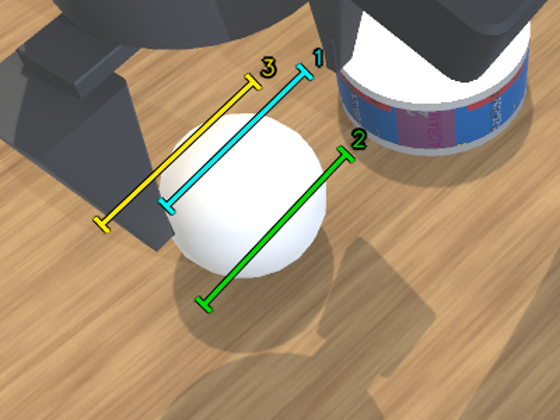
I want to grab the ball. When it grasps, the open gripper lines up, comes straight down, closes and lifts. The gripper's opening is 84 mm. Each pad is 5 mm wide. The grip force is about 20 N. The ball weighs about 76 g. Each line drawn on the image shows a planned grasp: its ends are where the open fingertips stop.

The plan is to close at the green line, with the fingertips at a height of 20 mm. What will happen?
It's held firmly, and lifts cleanly.
